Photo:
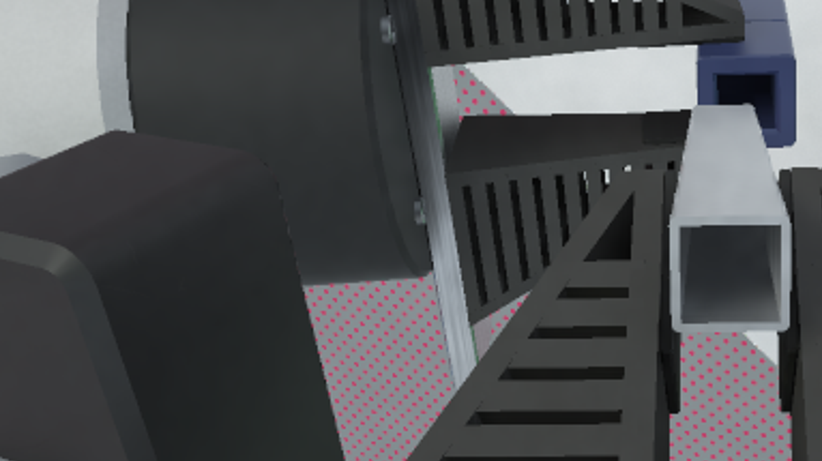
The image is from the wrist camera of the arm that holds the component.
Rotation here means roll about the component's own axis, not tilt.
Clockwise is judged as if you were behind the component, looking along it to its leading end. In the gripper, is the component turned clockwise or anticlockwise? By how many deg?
0°
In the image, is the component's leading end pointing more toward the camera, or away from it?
Away
